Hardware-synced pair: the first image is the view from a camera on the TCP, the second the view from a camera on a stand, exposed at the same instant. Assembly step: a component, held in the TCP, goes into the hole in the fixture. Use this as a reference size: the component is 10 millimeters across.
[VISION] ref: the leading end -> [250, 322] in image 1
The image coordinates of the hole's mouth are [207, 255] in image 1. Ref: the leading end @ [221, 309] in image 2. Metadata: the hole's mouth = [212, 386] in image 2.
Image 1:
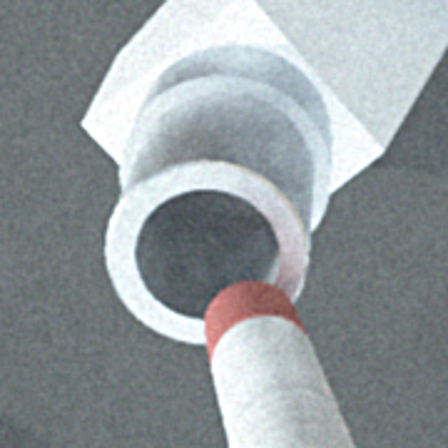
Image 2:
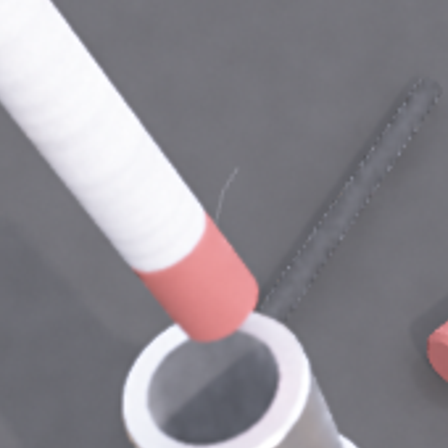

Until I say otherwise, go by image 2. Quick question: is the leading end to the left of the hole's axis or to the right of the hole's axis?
right

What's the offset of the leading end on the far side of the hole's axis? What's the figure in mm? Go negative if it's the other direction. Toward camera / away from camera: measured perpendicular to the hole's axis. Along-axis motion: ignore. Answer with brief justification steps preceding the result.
Image 2: leading end at [221, 309], hole at [212, 386]
Image 1: leading end at [250, 322], hole at [207, 255]
Let g be the gap along the axis, d the offset away from image 2's camera, and s the offset to the right in image 2
s ≈ 4.6 mm
In image 2 it looks 7.0 mm out along the axis: 0.63 g + 0.77 d - 0.01 s = 7.0
In image 1 it looks 5.9 mm across the axis (right is positive): 0.99 d - 0.1 s = 5.9
Solving: g = 3.3 mm, d = 6.4 mm
Answer: 6.4

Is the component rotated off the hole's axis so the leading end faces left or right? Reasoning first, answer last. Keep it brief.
Leading end at [221, 309]
30 mm back along its center line: [87, 134]
If it were straight, that would be at [138, 129]
The difference has a component of 47.9 px left
At about 9.74 px/mm, that's 47.9 / 9.74 = 4.9 mm
Its back end leans asin(4.9 / 30) = 9° that way, so its leading end points right
Answer: right

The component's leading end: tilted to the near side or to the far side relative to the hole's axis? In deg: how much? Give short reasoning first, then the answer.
Leading end at [221, 309]
30 mm back along its center line: [87, 134]
If it were straight, that would be at [138, 129]
The difference has a component of 22.3 px to the far side
At about 6.55 px/mm, that's 22.3 / 6.55 = 3.4 mm
Its back end leans asin(3.4 / 30) = 7° that way, so its leading end points to the near side
Answer: 7 degrees to the near side
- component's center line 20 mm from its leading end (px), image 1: [271, 385]
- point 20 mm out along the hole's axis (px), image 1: [189, 335]
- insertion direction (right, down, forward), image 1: [-0.12, -0.35, 0.93]
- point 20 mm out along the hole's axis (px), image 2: [157, 272]
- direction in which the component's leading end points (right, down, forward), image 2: [0.50, 0.70, 0.50]
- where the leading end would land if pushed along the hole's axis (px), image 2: [230, 327]
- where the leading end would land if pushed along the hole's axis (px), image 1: [252, 310]
